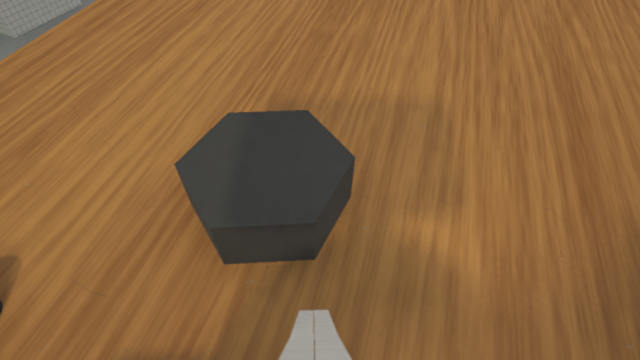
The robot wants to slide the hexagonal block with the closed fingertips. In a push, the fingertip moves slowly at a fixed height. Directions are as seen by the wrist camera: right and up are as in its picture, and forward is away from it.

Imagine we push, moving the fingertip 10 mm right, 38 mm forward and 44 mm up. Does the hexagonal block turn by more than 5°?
Yes
